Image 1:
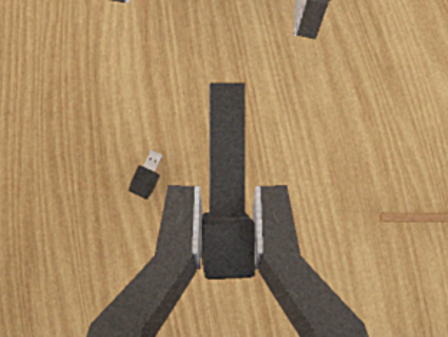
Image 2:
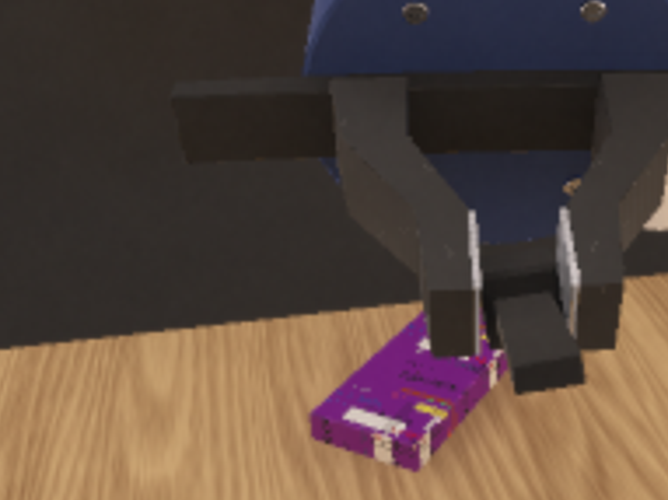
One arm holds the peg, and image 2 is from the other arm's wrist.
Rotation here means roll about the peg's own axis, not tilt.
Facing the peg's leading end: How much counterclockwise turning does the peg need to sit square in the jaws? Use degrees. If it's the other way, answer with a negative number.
-7
